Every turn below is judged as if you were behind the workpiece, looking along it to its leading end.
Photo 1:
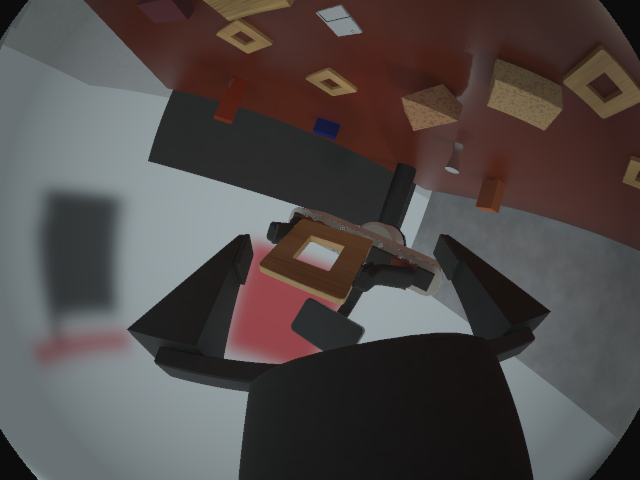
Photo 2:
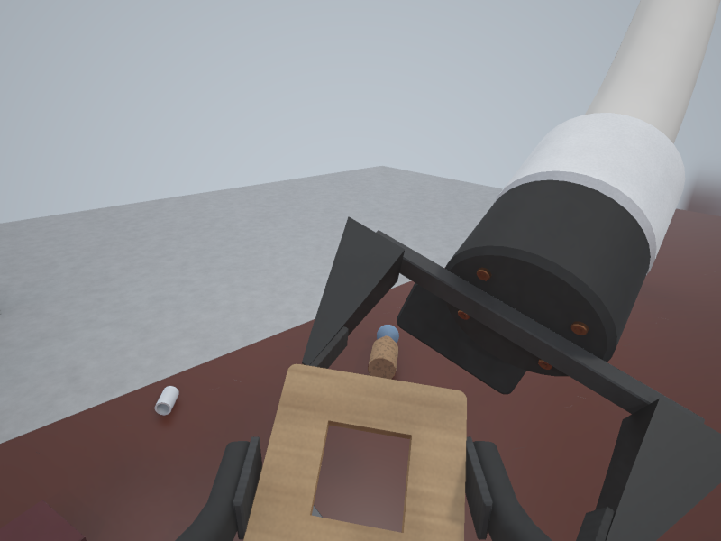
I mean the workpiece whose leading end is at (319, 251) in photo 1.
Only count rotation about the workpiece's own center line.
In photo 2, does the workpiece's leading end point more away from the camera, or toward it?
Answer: Away
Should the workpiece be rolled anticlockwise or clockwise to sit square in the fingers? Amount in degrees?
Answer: Anticlockwise, 9.4 degrees
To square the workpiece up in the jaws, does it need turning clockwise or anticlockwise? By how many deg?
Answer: Anticlockwise, 9.4 degrees
